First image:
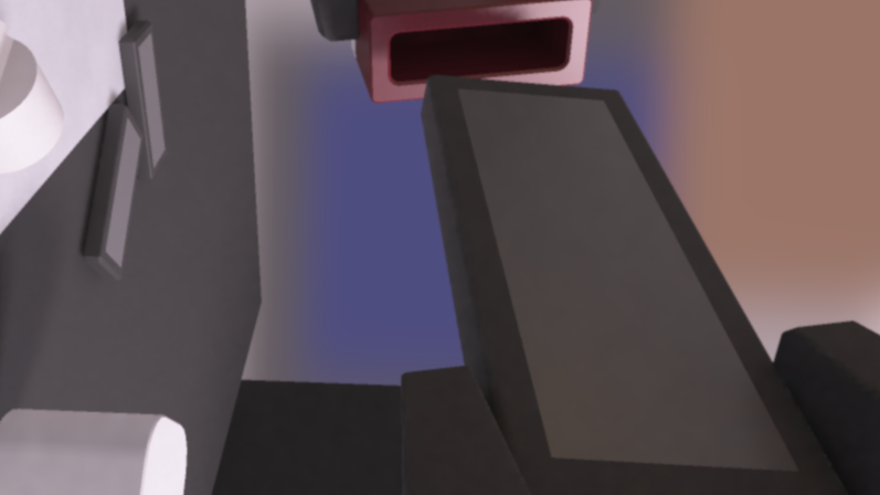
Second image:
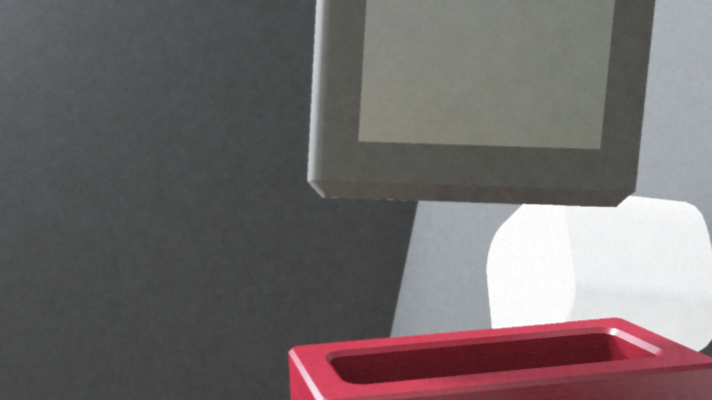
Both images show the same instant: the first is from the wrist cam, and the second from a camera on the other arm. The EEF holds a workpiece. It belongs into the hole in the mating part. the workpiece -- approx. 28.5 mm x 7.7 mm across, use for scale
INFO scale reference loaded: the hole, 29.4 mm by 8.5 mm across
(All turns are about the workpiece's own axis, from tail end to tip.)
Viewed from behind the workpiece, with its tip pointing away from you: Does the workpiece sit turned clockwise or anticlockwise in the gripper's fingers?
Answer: clockwise

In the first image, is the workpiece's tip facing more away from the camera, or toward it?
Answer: away

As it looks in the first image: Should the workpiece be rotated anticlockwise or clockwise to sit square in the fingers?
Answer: anticlockwise

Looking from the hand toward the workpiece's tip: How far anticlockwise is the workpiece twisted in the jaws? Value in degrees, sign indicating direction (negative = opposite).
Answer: -8
